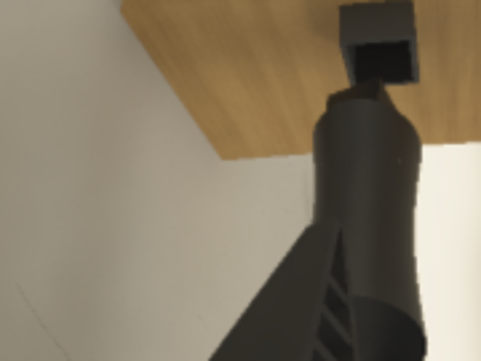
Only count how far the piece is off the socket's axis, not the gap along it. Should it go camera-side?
Yes.

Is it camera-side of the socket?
No.

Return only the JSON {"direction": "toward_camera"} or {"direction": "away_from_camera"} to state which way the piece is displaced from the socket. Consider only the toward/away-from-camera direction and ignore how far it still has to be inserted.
{"direction": "away_from_camera"}

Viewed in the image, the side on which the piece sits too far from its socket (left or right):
Left

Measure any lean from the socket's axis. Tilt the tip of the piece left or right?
Left

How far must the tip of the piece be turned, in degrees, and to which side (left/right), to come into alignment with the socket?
2.5 degrees, left

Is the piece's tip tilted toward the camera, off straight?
No.

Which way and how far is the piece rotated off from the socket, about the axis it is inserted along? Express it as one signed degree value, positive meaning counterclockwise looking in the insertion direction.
+18.9°

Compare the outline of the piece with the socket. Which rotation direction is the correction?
Clockwise
